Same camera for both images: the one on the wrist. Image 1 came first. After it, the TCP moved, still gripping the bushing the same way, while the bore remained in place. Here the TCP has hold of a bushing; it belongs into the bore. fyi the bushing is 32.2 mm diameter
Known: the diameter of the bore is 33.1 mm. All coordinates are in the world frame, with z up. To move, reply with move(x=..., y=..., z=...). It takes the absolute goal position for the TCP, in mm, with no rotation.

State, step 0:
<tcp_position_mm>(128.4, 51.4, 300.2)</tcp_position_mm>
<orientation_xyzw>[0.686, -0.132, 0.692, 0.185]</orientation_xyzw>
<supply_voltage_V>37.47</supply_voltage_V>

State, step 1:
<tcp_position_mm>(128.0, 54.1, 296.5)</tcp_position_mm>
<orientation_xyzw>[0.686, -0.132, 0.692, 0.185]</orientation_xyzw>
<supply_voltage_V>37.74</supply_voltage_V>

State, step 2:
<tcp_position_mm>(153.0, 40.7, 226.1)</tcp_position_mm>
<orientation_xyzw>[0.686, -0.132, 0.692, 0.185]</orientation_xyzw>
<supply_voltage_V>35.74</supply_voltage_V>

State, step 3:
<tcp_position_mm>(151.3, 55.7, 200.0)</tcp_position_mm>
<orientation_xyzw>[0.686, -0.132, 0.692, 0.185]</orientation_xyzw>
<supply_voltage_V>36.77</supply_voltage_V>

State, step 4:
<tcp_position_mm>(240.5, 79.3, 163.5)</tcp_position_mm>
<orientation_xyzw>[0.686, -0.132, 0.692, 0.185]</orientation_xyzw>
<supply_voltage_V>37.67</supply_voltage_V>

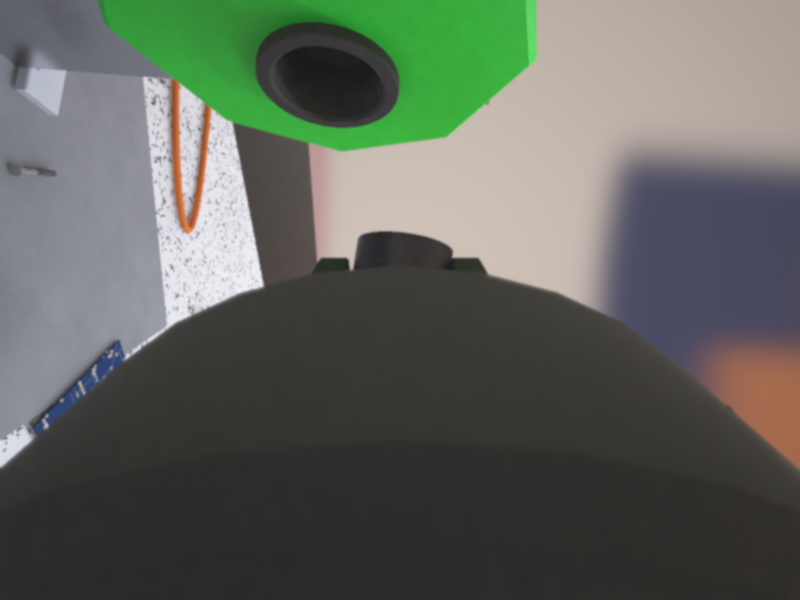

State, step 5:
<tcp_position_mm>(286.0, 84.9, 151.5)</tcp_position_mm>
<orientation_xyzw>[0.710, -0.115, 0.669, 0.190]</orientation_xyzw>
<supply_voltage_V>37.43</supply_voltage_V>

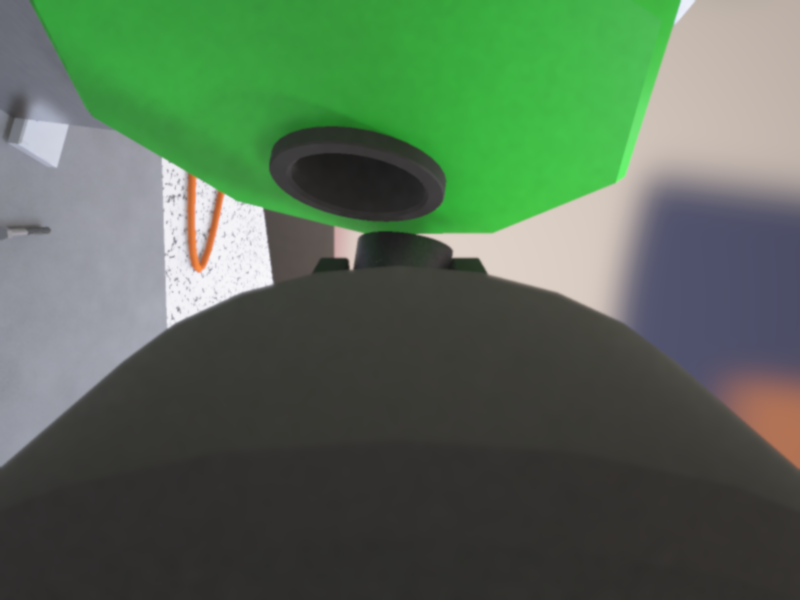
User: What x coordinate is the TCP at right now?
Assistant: 286.0 mm
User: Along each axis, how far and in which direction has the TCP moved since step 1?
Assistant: (158.0, 30.8, -145.0)
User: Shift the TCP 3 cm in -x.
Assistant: move(x=256.0, y=84.9, z=151.5)
